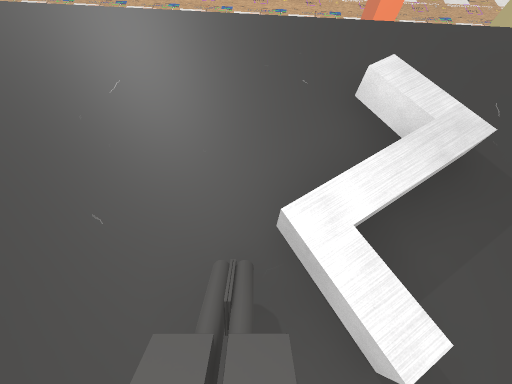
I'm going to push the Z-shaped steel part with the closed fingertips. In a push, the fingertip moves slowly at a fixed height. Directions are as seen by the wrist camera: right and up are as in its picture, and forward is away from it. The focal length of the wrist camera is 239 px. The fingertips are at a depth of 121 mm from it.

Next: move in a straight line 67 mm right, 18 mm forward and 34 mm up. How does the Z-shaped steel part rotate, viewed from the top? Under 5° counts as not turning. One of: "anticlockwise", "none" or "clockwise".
none

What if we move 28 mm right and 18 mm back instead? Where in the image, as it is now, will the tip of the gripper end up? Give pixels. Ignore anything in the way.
[295, 287]

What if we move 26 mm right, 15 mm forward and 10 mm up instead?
[282, 246]
